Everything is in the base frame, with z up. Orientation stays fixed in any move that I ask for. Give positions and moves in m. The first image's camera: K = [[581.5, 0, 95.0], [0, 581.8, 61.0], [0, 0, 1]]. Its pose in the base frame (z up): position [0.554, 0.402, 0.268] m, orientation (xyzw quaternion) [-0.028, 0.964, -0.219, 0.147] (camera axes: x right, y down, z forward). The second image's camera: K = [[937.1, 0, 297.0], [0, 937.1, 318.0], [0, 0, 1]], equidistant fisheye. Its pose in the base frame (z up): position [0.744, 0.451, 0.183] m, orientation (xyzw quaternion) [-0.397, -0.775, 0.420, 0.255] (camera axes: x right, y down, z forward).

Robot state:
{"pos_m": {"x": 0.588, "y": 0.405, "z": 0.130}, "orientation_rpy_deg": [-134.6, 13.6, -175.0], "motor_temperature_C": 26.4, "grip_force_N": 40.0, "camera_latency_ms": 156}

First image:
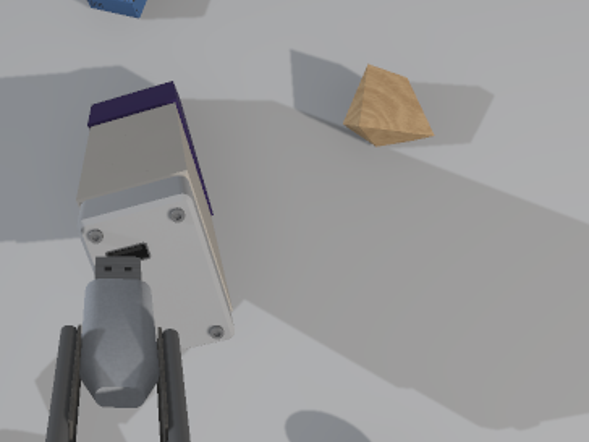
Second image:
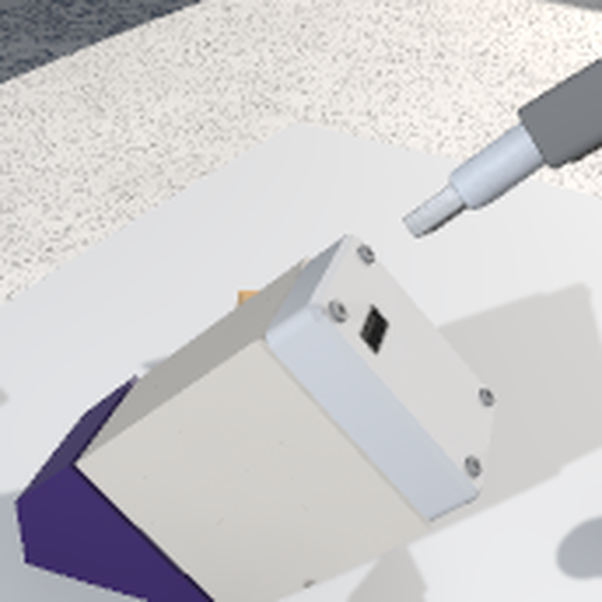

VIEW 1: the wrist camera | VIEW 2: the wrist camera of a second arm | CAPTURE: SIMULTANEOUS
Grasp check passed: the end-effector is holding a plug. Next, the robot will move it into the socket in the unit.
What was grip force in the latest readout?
40.0 N
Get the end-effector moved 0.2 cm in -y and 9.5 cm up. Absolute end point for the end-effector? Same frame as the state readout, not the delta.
{"x": 0.588, "y": 0.403, "z": 0.225}
